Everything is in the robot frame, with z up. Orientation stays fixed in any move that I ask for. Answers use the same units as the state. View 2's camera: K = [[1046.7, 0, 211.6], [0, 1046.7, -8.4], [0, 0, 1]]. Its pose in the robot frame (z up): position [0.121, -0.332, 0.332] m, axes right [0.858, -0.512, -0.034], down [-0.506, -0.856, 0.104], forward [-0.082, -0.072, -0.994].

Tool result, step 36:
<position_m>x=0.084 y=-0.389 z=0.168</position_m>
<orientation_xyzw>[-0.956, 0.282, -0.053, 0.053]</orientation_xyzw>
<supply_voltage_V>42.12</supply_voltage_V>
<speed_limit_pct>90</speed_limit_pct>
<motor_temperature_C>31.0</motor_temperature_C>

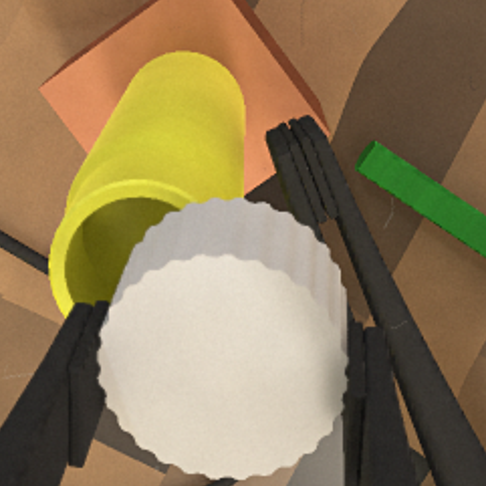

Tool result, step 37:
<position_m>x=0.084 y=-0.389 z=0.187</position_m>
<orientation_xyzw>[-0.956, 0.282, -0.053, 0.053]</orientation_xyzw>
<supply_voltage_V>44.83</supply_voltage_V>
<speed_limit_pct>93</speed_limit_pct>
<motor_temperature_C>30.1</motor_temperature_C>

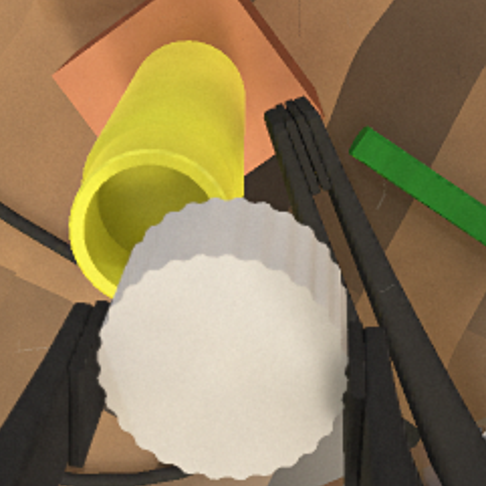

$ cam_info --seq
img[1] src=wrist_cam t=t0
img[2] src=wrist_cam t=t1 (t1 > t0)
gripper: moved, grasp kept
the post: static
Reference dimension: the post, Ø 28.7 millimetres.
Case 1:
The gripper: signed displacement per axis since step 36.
x=0.000 y=0.000 z=0.019
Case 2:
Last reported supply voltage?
44.83 V
